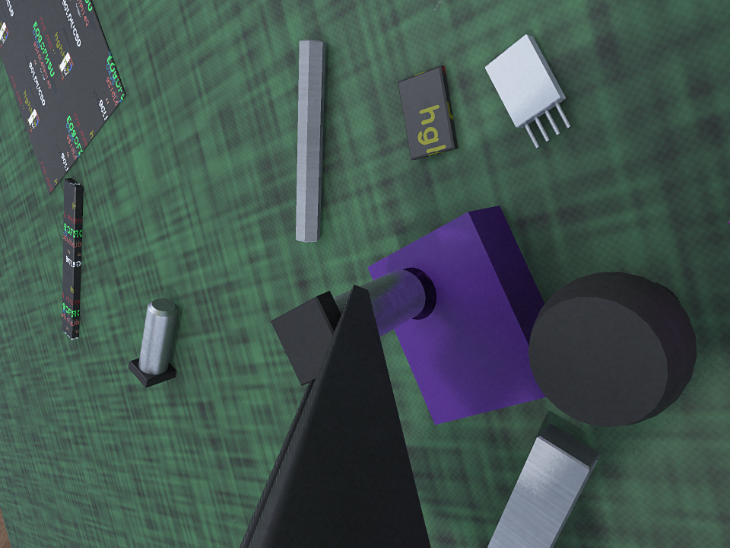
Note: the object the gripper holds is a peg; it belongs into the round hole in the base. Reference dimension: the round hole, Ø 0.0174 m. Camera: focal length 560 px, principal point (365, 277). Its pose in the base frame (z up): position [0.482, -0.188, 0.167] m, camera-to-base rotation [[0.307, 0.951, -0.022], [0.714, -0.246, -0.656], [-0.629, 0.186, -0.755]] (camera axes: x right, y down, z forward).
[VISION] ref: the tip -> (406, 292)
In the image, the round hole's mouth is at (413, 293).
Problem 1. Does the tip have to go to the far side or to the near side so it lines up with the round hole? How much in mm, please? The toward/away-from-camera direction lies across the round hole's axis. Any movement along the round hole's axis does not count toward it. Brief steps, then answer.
Tip at (406, 292), round hole at (413, 293)
Gap along the axis ≈ 3.1 mm
Pushed straight in, it lands at (411, 290)
Its miss has a component of 0.8 px to the far side
Scale that way ≈ 2.46 px/mm
Offset = 0.8 / 2.46 = 0.3 mm
Answer: near side, 0.3 mm
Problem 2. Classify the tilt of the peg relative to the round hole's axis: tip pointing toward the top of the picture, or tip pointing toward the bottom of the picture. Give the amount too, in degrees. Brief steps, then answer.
Tip at (406, 292)
30 mm back along its center line: (351, 320)
If it were straight, that would be at (345, 314)
The difference has a component of 7.9 px toward the bottom of the picture
At about 3.57 px/mm, that's 7.9 / 3.57 = 2.2 mm
Its back end leans asin(2.2 / 30) = 4° that way, so its tip points toward the top of the picture
Answer: up, 4°
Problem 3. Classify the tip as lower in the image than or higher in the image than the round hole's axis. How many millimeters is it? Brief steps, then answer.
Tip at (406, 292), round hole at (413, 293)
Gap along the axis ≈ 3.1 mm
Pushed straight in, it lands at (411, 290)
Its miss has a component of 3.6 px toward the top of the picture
Scale that way ≈ 3.07 px/mm
Offset = 3.6 / 3.07 = 1.2 mm
Answer: higher, 1.2 mm
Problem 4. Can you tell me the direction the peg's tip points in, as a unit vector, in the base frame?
[-0.07, -0.05, -1.00]
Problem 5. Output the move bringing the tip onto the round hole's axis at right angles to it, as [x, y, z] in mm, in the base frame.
[1.1, 0.4, 0.0]
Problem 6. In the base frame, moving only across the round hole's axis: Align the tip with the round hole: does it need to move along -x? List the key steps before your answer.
Move toward the bottom of the picture ≈ 1.2 mm, along [1.00, 0.05, 0.00]
Move to the far side ≈ -0.3 mm, along [0.05, -1.00, 0.00]
x: 1.2 × 1.0 + -0.3 × 0.05 = 1.2 mm
Answer: no
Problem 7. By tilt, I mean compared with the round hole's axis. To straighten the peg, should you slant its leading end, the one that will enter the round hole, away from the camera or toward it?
toward
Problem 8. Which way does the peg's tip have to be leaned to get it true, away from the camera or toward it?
Toward
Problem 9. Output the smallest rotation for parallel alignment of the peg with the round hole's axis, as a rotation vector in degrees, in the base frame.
[3, -4, 0]
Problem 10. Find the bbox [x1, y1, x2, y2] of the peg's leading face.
[390, 274, 422, 310]
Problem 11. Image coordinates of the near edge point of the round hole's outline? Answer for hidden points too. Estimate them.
(434, 286)
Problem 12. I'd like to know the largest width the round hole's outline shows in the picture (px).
53 px
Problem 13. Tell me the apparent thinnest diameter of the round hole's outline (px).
42 px
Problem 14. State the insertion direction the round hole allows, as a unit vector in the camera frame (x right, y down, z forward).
[0.63, -0.19, 0.75]
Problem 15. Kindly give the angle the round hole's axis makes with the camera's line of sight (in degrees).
37°
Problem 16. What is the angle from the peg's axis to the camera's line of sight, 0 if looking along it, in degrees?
35°
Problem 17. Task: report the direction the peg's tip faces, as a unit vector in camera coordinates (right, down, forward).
[0.57, -0.24, 0.79]
